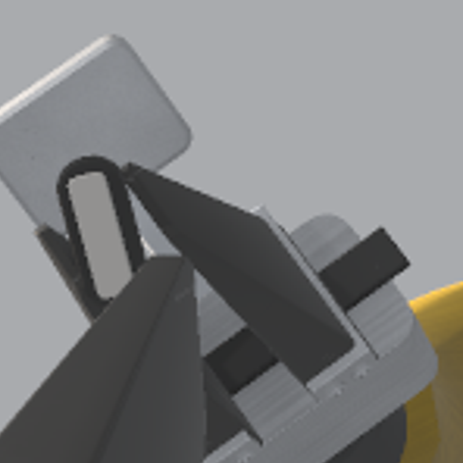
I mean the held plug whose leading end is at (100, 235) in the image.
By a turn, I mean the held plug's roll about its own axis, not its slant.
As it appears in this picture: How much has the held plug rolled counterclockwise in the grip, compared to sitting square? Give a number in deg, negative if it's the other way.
-22

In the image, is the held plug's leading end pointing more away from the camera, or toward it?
toward

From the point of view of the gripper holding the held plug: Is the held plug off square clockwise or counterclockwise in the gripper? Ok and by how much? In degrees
counterclockwise, 22°

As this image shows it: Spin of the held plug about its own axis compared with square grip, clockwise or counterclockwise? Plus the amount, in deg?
clockwise, 22°
